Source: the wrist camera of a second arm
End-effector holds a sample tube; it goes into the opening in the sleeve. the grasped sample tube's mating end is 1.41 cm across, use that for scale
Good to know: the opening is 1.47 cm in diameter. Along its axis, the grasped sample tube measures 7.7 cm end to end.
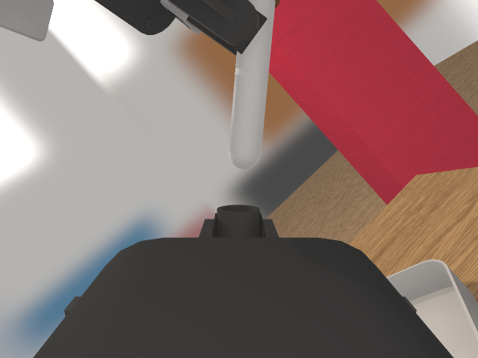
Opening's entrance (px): (238, 208)
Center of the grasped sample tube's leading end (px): (243, 168)
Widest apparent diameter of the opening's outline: 33 px
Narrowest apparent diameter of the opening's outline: 7 px
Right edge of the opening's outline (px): (254, 208)
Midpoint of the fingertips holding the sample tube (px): (257, 43)
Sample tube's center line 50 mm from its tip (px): (253, 50)
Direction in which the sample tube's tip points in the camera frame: [-0.09, 0.99, 0.10]
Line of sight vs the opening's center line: 79°

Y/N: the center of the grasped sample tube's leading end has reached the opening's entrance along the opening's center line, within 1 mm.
No
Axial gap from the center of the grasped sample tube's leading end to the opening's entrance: 17.7 mm
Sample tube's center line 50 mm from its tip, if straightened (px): (243, 50)
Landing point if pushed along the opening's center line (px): (243, 209)

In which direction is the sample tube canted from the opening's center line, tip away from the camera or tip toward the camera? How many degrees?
Away, 1°

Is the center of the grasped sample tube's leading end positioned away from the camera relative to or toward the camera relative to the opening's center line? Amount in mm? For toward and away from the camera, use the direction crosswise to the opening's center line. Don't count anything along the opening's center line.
Can't tell exactly from this view: probably between 7.0 mm toward and 3.0 mm away. I'd look again from closer, or from another side.

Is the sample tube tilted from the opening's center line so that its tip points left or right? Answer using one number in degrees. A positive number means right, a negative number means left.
-5

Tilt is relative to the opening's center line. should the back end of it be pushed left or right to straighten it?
left
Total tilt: 5°
